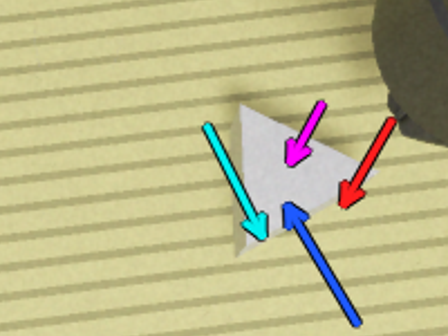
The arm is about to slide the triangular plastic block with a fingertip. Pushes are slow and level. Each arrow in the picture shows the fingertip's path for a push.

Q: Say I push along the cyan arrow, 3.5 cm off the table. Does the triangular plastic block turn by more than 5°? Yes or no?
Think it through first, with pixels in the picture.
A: The push goes from (207, 126) to (262, 235).
In the picture, it goes mostly down.
The center of mass is at (280, 183). Projected to the push's height, it's at (286, 175).
The push's line passes left of the center of mass.
Pushing down, left of the center of mass, turns it counterclockwise.
Answer: Yes
